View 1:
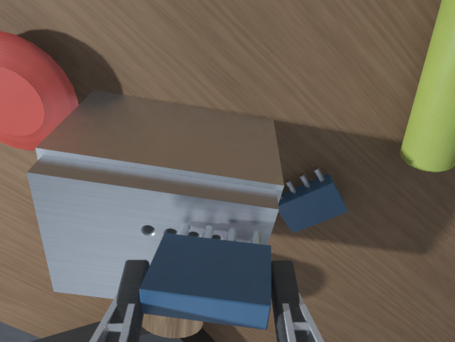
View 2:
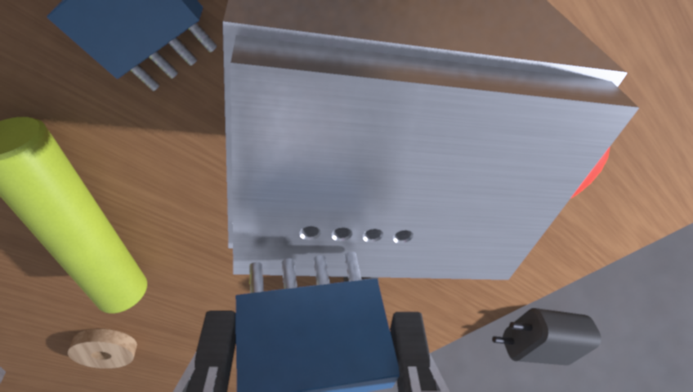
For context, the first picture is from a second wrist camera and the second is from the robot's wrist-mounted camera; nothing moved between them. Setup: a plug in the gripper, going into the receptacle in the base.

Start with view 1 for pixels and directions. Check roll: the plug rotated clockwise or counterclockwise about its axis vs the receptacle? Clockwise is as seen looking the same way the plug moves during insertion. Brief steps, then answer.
Across its leading end, its midline runs from [182, 226] to [260, 235]
Matched to the receptacle, that would run from [182, 222] to [259, 238]
So it's rolled about 6° counterclockwise
Final answer: counterclockwise
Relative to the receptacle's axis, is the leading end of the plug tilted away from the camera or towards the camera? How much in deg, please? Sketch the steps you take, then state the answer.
If it were straight, the plug would be seen about 45° from end-on
It's seen about 39° from end-on
Its back end leans 45 - 39 = 6° towards the camera, so its leading end points away from the camera
Final answer: away, 6 deg
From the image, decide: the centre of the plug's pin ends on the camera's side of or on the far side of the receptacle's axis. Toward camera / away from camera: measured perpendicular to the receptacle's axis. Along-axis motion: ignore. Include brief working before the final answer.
View 1: leading end at [220, 230], receptacle at [182, 235]
View 2: leading end at [303, 260], receptacle at [357, 234]
Let g be the gap along the axis, d the offset away from view 1's camera, and s the offset to the right in view 1
s ≈ 12.9 mm
In view 1 it looks -3.8 mm out along the axis: 0.73 g + 0.69 d - 0.05 s = -3.8
In view 2 it looks 4.3 mm out along the axis: 0.78 g - 0.61 d - 0.17 s = 4.3
Solving: g = 2.6 mm, d = -7.3 mm
Final answer: camera's side
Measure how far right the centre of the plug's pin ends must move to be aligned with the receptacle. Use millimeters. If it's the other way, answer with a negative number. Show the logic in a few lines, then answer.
Leading end at [220, 230], receptacle at [182, 235]
Gap along the axis ≈ 2.6 mm
Pushed straight in, it lands at [221, 225]
Its miss has a component of 37.1 px right
Scale that way ≈ 2.86 px/mm
Offset = 37.1 / 2.86 = 13.0 mm
Final answer: -13.0
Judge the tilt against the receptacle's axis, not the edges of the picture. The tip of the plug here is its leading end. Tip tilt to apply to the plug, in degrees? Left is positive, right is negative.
+5°
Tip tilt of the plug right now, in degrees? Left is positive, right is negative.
-5°
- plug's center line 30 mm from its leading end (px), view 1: [205, 303]
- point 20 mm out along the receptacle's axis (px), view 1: [172, 283]
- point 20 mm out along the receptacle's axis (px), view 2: [368, 305]
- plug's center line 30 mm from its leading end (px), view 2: [319, 383]
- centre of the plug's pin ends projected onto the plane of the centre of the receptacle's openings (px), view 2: [303, 251]
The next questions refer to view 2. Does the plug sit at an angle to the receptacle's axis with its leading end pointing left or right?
left
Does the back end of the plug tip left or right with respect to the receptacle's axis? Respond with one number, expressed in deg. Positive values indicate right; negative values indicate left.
4
